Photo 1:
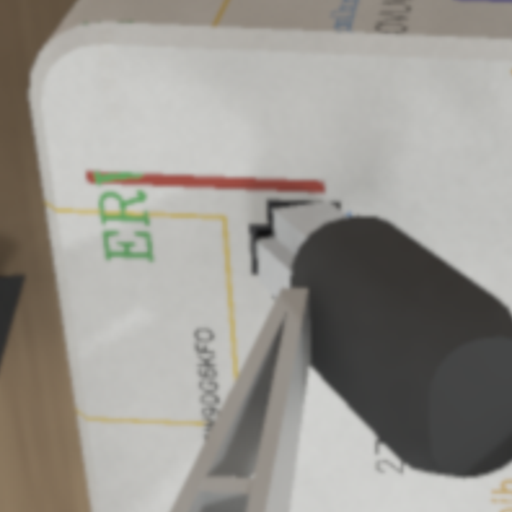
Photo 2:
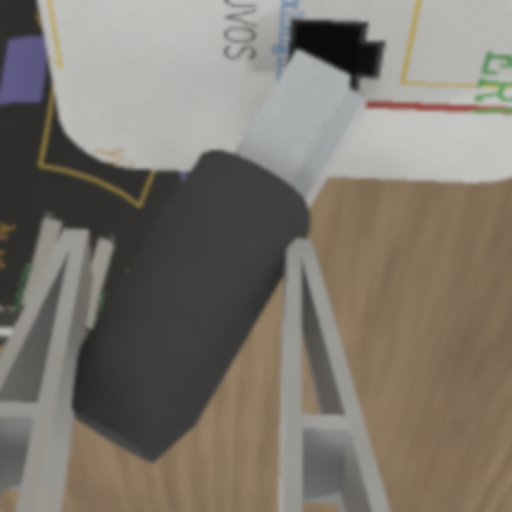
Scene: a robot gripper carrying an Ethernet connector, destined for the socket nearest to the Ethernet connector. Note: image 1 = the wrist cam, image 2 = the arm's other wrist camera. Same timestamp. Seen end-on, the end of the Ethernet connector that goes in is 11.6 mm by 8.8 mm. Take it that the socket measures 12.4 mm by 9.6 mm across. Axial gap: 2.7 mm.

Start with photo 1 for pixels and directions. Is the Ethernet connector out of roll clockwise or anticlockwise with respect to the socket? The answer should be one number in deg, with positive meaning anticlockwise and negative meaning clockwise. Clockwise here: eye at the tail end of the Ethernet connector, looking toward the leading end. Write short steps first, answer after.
Across its leading end, its midline runs from (266, 259) to (338, 247)
Matched to the socket, that would run from (266, 259) to (338, 247)
So it's rolled about 0°
Answer: 0
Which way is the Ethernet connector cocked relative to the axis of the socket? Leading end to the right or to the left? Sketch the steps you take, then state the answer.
Leading end at (303, 253)
30 mm back along its center line: (407, 343)
If it were straight, that would be at (262, 412)
The difference has a component of 123.1 px to the right
At about 10.28 px/mm, that's 123.1 / 10.28 = 12.0 mm
Its tail end leans asin(12.0 / 30) = 24° that way, so its leading end points to the left
Answer: left
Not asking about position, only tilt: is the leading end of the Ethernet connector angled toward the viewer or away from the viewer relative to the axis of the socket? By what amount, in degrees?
away, 20°
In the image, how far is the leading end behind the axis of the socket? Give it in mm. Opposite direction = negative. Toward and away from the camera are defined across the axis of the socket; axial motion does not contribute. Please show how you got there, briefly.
Photo 1: leading end at (303, 253), socket at (305, 251)
Photo 2: leading end at (323, 83), socket at (325, 57)
Let g be the gap along the axis, d the offset away from photo 1's camera, and s the offset to the right in photo 1
s ≈ -0.2 mm
In photo 1 it looks 0.2 mm out along the axis: 0.53 g + 0.85 d = 0.2
In photo 2 it looks 3.0 mm out along the axis: 0.79 g - 0.59 d - 0.19 s = 3.0
Solving: g = 2.7 mm, d = -1.4 mm
Answer: -1.4
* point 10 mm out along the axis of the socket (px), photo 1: (293, 297)
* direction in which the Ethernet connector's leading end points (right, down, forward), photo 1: [-0.45, -0.31, 0.84]
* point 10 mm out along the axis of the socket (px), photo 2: (325, 129)
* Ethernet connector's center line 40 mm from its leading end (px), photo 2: (141, 382)
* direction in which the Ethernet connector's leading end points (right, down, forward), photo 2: [0.50, -0.82, 0.27]
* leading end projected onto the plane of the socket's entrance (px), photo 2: (323, 65)
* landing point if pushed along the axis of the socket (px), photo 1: (306, 241)
